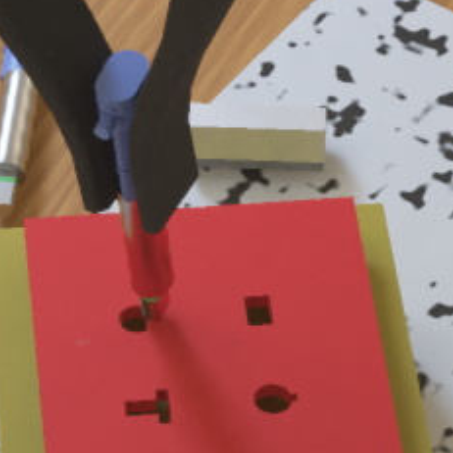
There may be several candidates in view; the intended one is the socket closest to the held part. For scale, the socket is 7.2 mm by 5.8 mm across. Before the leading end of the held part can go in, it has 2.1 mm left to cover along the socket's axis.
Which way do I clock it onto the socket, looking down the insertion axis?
Counterclockwise
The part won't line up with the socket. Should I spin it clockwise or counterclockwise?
Spin it 29.5° counterclockwise.
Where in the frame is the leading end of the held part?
[157, 309]
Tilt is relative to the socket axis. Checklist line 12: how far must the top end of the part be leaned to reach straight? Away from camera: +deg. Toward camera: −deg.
7.6°
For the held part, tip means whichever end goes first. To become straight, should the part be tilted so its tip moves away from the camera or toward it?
It should be tilted so its tip moves toward the camera.
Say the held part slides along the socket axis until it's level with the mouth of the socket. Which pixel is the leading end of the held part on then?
[157, 316]
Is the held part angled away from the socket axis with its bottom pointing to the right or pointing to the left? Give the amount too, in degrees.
Right, 5.4°
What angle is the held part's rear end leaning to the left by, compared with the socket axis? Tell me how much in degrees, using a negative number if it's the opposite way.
5.4
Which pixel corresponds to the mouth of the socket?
[136, 318]
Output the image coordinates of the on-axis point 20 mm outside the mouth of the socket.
[137, 253]
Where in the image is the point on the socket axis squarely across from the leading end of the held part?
[136, 312]
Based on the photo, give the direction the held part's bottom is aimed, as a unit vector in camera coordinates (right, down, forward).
[0.14, 0.52, 0.84]
